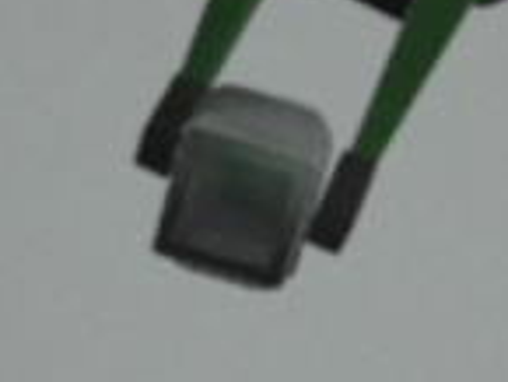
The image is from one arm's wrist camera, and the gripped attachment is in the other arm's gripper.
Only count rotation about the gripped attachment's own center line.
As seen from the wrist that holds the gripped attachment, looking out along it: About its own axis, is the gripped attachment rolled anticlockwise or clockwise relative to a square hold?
Clockwise
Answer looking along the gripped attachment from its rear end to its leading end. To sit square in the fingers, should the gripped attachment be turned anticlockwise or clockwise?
Anticlockwise
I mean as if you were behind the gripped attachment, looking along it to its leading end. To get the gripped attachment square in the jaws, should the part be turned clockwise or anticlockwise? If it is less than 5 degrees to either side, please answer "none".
Anticlockwise
